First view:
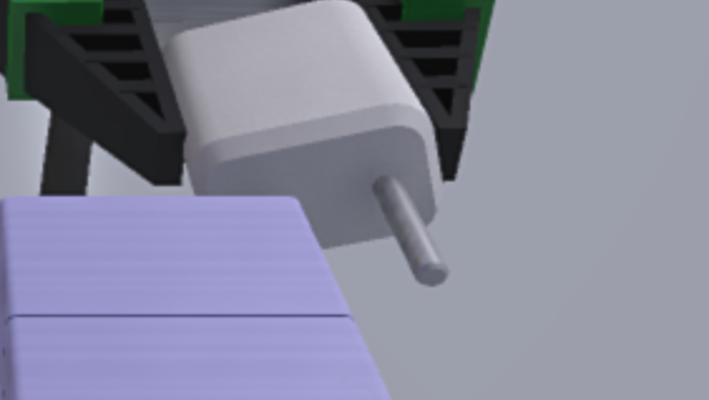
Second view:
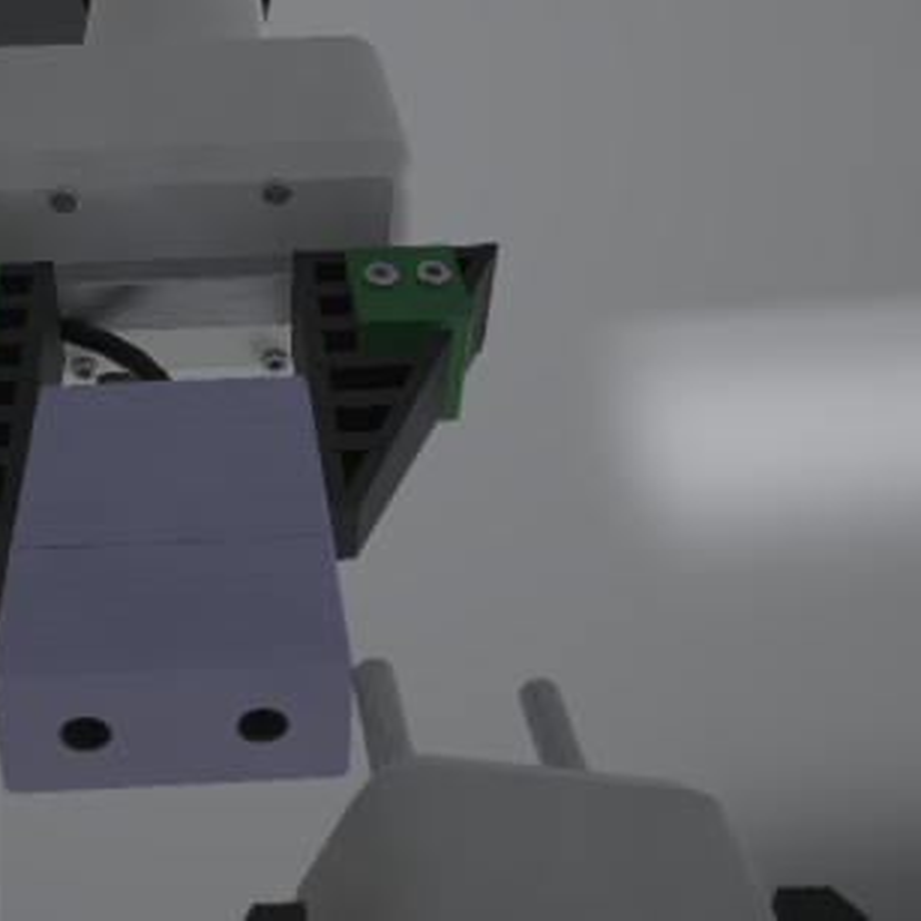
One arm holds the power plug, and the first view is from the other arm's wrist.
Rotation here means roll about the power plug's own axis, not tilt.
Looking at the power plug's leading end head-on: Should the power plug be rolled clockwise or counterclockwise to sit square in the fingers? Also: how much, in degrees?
clockwise, 19 degrees
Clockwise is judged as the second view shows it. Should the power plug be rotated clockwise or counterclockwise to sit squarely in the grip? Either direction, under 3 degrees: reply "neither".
counterclockwise
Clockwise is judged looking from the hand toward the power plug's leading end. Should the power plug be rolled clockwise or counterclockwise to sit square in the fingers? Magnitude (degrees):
counterclockwise, 19 degrees
